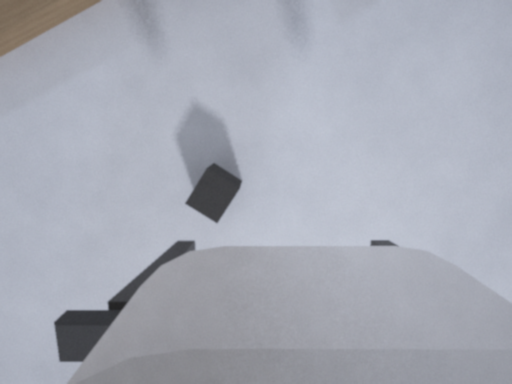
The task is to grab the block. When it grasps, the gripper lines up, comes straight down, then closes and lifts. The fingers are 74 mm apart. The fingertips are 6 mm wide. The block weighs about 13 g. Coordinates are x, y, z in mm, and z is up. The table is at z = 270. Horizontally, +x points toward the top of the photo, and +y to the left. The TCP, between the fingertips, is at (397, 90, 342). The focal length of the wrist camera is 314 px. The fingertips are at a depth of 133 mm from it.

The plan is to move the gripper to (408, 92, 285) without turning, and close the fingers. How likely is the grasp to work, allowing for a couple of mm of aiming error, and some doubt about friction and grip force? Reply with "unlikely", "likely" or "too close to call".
unlikely

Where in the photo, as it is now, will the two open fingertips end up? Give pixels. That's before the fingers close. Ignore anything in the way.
(210, 193) and (335, 192)
